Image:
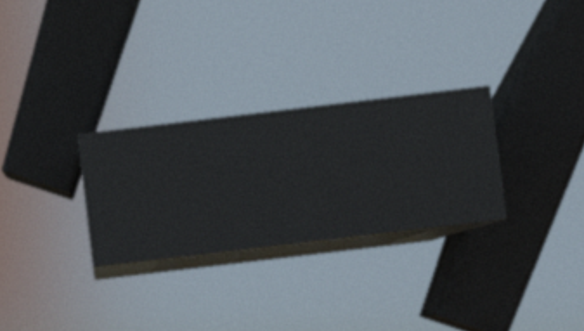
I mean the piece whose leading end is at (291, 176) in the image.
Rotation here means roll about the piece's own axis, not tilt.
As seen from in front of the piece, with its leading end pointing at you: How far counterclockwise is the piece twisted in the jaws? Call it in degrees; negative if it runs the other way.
25.2

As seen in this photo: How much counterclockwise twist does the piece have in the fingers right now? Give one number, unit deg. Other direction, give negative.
25.2

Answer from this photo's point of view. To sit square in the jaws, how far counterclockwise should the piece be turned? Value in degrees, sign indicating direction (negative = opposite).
-25.2

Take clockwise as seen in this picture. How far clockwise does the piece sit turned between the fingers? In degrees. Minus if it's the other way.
-25.2
